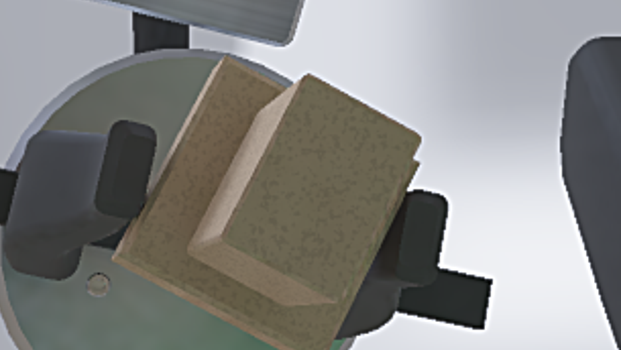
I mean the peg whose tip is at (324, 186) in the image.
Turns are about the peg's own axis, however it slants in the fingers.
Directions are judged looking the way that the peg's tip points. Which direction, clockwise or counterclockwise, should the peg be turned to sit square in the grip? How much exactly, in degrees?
Clockwise, 16°
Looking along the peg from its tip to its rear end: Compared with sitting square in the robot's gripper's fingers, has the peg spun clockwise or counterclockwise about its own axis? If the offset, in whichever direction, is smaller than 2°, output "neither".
Clockwise
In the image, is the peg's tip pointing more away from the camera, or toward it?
Toward
